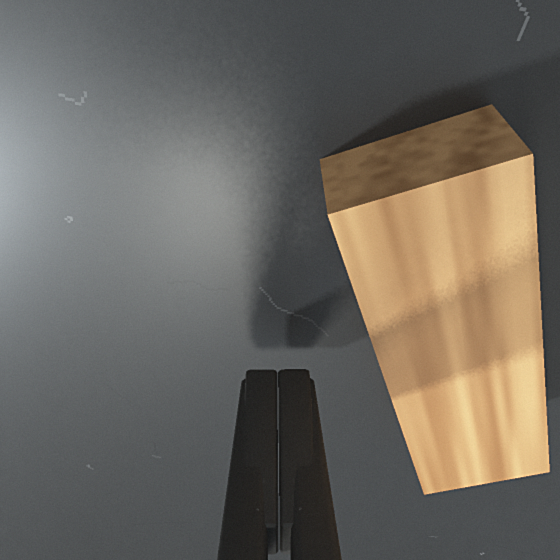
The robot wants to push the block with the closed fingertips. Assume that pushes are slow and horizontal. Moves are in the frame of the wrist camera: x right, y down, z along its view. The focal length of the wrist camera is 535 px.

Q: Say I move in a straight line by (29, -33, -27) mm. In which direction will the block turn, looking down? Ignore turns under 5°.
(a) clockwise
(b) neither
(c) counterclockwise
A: a
